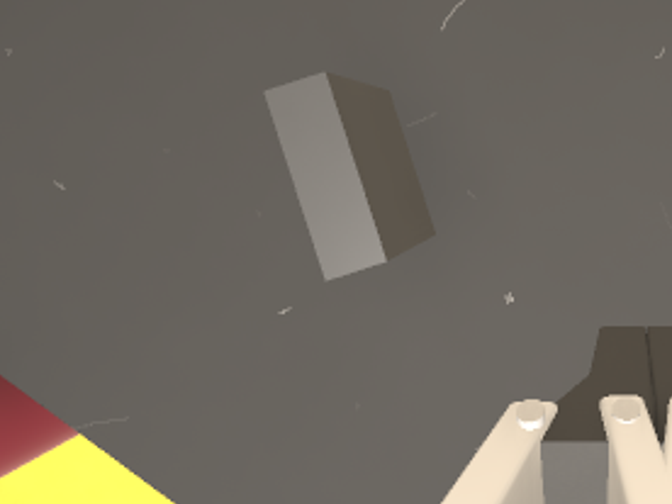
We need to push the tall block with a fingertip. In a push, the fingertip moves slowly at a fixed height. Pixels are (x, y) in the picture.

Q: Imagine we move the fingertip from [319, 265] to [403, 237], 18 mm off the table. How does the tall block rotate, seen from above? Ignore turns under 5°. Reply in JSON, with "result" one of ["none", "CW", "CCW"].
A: {"result": "CCW"}
